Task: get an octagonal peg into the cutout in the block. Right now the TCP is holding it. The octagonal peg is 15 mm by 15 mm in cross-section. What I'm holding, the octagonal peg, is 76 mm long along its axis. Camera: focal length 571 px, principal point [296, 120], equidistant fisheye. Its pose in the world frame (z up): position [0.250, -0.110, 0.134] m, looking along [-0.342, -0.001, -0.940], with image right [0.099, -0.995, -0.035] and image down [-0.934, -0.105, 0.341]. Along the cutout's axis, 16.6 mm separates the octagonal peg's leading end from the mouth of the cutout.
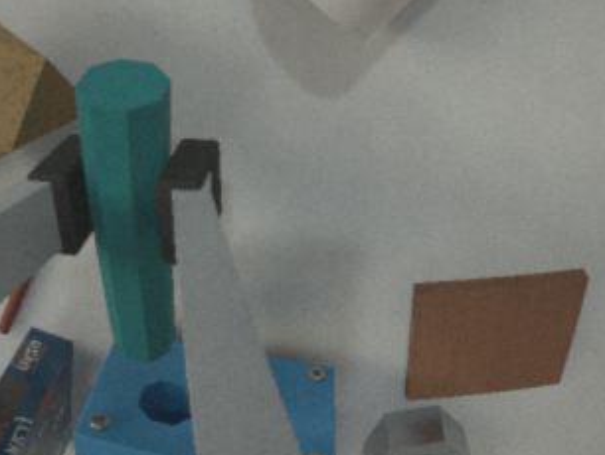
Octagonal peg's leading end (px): [144, 336]
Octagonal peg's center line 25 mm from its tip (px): [137, 276]
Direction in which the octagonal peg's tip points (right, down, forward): [-0.13, 0.81, 0.58]
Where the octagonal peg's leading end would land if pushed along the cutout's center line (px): [143, 379]
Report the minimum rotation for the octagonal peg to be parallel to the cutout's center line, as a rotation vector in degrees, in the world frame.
[1, 15, -2]
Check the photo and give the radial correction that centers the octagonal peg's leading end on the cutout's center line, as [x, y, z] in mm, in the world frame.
[-0.7, -8.3, 6.1]
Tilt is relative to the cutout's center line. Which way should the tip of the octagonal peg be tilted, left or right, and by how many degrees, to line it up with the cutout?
Left, 5 degrees
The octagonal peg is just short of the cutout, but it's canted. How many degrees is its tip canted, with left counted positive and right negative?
-5°
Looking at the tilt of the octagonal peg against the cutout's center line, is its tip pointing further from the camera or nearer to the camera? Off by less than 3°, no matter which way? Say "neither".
Further
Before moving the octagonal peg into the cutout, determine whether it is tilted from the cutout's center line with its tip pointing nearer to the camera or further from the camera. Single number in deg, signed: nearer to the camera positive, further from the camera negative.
-15
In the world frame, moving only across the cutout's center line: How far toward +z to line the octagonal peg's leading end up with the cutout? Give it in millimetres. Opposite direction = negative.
+6.1
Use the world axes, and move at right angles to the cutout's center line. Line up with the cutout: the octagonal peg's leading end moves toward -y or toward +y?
-y
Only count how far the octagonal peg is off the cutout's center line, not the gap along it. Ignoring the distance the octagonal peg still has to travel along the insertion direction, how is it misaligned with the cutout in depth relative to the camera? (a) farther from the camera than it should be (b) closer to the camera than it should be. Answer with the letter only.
a
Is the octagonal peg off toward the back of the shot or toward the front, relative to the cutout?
Toward the back
